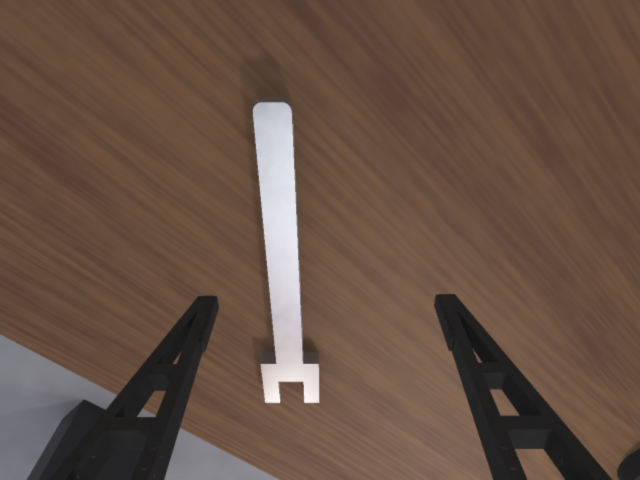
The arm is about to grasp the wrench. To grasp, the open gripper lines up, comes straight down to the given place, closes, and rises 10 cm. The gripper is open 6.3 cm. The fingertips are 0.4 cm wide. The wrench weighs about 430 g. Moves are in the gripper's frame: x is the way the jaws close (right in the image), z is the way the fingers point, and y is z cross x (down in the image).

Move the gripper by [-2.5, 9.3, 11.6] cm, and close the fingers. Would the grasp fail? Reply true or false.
false

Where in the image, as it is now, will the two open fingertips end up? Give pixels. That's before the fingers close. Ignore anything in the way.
[239, 292] and [336, 292]

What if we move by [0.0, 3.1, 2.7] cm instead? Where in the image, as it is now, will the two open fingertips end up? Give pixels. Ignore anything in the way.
[244, 316] and [408, 315]

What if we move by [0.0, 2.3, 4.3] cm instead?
[248, 274] and [403, 273]

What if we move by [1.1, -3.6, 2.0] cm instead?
[253, 157] and [474, 155]

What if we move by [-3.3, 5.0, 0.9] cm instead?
[157, 388] and [324, 387]

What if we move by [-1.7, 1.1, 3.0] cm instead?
[193, 270] and [365, 268]

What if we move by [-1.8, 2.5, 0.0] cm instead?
[175, 361] and [369, 360]

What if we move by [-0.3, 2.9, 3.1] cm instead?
[237, 305] and [398, 304]
